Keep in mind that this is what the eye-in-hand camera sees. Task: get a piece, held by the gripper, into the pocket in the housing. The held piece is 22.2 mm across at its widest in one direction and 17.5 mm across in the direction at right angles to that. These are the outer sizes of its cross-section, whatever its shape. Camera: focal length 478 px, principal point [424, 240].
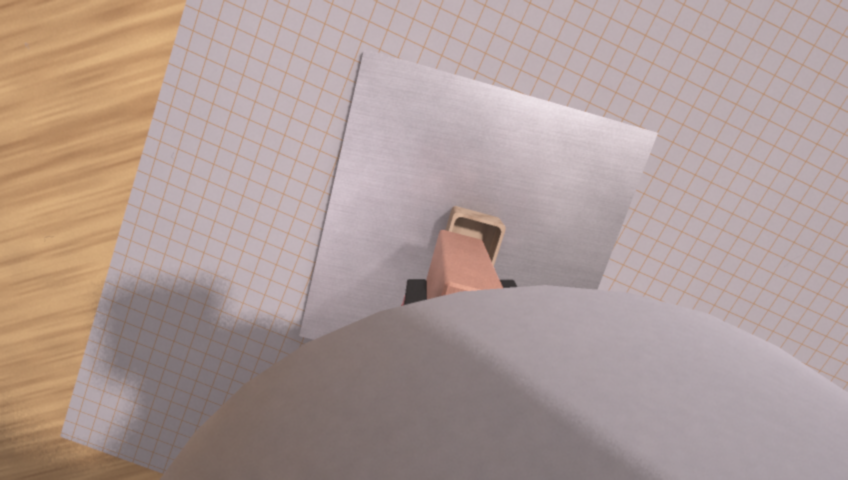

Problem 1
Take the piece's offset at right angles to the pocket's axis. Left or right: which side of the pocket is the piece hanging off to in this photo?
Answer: left

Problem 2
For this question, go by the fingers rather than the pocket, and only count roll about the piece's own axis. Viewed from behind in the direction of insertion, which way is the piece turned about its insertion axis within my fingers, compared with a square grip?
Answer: Clockwise

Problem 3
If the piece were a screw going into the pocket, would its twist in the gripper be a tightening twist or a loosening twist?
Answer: It would be a tightening twist of 14 degrees.
